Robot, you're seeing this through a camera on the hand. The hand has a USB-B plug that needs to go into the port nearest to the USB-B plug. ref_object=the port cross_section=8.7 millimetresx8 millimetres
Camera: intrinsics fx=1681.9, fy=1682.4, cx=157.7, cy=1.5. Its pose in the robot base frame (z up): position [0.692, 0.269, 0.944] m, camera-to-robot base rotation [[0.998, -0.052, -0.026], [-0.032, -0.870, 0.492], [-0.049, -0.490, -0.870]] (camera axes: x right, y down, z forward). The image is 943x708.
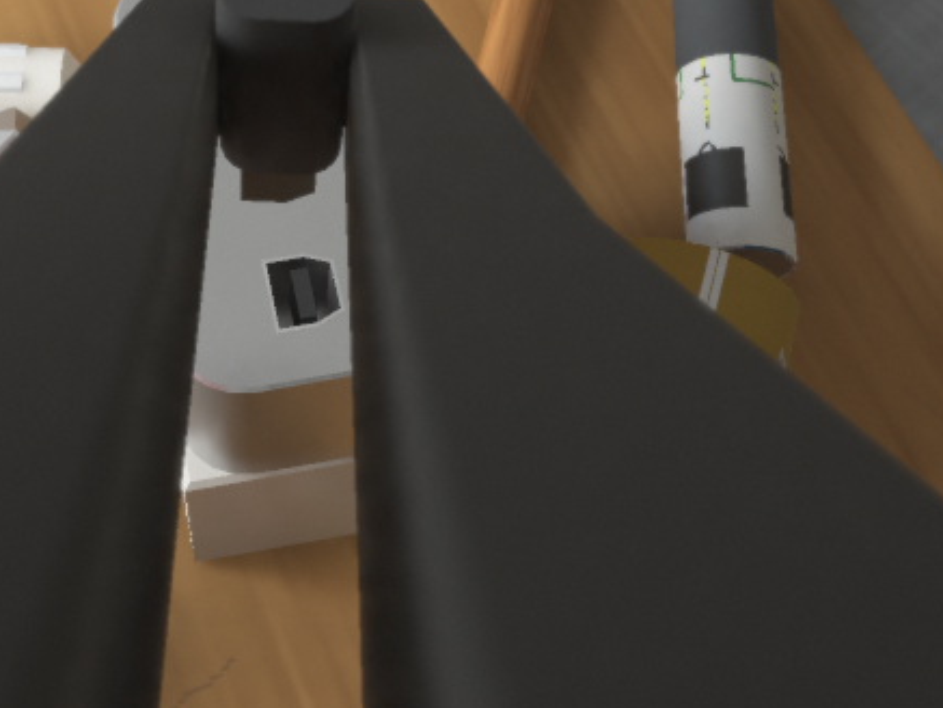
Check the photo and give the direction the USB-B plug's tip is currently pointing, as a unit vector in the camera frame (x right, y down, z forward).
[0.05, 0.47, 0.88]
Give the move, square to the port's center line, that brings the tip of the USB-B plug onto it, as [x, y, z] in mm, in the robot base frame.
[3.9, 2.7, 0.0]
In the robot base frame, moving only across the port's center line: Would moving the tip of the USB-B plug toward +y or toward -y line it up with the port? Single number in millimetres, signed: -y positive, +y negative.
-3
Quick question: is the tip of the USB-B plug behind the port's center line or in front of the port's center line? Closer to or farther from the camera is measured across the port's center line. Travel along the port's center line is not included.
in front
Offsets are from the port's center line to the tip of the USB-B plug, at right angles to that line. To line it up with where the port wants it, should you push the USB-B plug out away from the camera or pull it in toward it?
Push out
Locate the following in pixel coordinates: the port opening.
(304, 290)
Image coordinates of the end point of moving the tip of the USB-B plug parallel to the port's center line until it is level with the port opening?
(274, 313)
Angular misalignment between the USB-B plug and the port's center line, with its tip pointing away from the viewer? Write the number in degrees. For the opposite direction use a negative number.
1.0
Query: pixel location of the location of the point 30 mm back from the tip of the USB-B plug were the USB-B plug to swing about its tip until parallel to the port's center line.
(283, 23)
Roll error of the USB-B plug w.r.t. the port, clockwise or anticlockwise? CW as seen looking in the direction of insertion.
clockwise
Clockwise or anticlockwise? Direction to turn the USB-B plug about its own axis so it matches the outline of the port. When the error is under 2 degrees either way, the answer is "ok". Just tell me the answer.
anticlockwise
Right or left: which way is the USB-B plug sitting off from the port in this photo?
left
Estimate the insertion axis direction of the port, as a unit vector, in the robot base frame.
[0.00, 0.00, -1.00]
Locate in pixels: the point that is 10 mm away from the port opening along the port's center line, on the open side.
(306, 262)
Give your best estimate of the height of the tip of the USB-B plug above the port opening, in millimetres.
45 mm
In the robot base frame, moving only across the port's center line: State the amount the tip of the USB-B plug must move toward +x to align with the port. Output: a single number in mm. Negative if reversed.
4
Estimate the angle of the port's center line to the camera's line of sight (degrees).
19.7 degrees
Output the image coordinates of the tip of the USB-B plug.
(279, 166)
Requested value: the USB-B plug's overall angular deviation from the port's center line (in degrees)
1.1 degrees
